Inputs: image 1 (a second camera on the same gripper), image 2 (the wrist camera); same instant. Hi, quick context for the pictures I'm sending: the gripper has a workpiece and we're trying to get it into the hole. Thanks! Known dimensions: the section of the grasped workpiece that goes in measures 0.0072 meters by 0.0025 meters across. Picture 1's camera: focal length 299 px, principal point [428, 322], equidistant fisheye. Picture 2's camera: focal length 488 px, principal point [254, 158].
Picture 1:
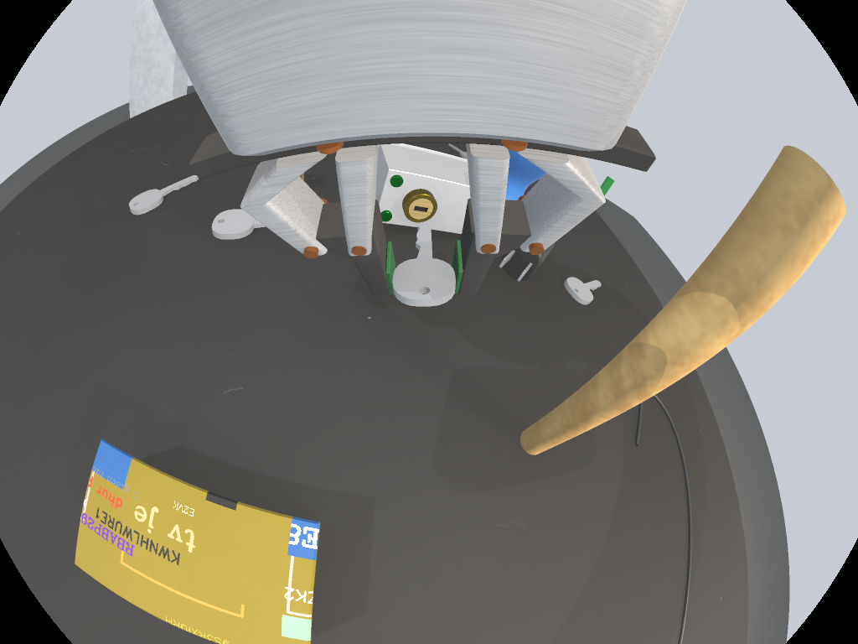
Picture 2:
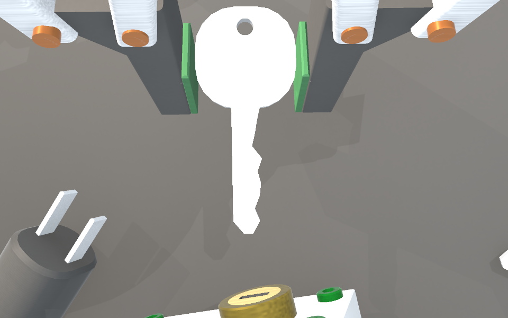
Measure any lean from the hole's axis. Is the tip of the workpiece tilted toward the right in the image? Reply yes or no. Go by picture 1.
yes
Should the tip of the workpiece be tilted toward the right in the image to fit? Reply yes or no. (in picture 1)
no
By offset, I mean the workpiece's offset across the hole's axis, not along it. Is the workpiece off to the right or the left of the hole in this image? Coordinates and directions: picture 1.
The left
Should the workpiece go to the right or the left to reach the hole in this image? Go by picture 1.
The right
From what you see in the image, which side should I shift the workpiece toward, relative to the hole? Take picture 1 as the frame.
The right
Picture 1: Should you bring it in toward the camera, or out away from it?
Out away from it
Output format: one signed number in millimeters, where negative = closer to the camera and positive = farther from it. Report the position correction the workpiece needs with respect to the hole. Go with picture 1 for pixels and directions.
1.3
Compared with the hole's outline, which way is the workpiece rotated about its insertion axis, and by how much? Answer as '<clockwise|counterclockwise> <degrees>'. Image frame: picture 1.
counterclockwise 19
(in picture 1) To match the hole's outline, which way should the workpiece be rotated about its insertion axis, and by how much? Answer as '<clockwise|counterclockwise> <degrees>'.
clockwise 19
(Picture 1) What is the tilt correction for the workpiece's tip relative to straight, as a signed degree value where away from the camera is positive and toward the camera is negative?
-8°
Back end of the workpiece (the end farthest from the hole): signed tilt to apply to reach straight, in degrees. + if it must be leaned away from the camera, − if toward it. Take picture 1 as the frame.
8°
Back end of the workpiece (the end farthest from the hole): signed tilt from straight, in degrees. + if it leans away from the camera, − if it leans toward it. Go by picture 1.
-8°
